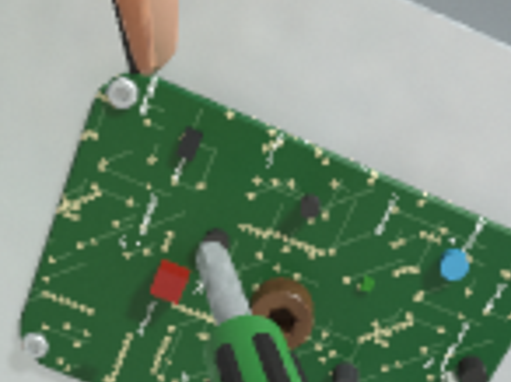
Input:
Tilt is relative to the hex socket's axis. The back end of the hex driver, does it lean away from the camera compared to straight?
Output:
Yes

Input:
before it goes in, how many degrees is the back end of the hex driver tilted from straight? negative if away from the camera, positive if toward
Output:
-4.2°

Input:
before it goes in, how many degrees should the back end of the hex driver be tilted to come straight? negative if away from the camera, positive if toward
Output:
+4.2°

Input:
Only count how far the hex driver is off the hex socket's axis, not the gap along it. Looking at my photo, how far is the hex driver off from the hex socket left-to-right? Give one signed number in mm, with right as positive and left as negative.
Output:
-16.1 mm

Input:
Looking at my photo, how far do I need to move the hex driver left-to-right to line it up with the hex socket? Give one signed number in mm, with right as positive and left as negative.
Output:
+16.1 mm

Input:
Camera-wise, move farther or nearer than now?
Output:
Farther

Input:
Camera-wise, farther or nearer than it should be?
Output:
Nearer

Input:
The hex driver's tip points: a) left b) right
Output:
a
